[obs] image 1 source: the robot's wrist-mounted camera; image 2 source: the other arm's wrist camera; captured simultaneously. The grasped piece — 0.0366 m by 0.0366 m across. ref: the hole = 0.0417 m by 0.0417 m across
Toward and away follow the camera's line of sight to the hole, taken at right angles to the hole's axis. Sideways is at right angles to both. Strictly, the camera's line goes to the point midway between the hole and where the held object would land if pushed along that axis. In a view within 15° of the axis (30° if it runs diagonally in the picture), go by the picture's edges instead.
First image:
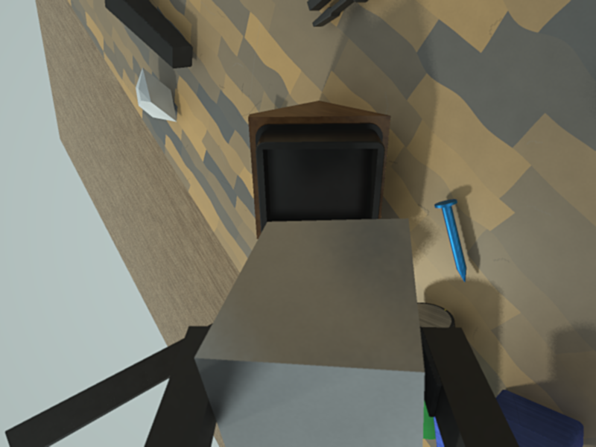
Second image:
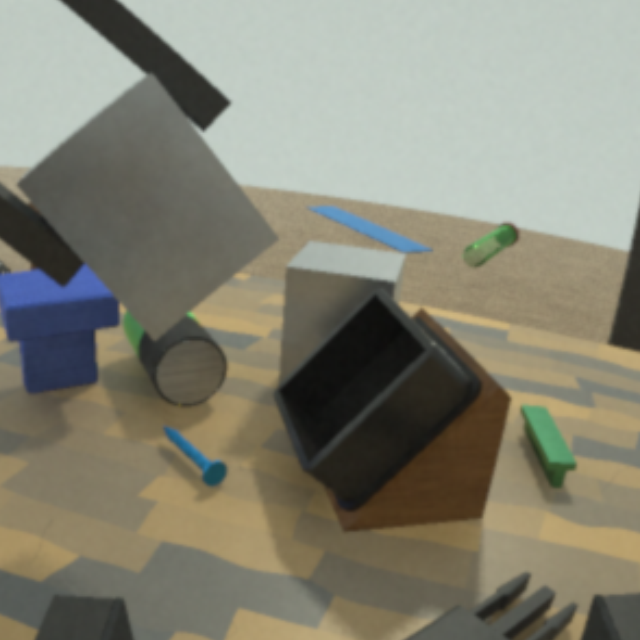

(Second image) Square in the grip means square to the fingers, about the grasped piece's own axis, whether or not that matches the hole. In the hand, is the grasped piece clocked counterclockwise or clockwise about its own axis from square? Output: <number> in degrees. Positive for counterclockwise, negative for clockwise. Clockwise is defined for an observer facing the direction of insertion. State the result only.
6.9
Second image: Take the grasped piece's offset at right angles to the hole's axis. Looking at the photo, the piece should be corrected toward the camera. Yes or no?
Yes
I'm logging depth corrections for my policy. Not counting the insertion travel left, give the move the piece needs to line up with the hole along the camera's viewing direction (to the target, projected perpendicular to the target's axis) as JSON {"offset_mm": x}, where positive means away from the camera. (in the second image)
{"offset_mm": -1.6}
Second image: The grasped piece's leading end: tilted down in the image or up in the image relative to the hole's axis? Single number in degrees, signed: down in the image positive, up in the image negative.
9.9
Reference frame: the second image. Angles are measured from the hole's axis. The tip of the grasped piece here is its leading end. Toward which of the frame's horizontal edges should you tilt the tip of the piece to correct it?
Toward the top edge
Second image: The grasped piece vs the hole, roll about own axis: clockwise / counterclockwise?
counterclockwise
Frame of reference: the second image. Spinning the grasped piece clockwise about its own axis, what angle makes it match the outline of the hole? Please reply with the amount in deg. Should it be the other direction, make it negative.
6.8
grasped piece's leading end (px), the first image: (340, 277)
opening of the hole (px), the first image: (319, 201)
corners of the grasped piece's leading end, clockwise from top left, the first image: (267, 221), (408, 218), (408, 329), (286, 324)
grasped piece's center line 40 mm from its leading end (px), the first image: (320, 402)
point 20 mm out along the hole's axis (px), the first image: (321, 226)
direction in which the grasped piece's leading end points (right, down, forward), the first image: [0.20, -0.48, 0.86]
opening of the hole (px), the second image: (344, 371)
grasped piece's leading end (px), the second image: (202, 272)
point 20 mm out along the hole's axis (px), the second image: (294, 328)
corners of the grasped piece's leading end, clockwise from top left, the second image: (140, 300), (243, 216), (279, 239), (154, 341)
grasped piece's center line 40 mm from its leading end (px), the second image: (101, 149)
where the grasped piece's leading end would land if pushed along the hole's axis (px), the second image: (332, 381)
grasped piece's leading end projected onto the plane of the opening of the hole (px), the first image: (331, 203)
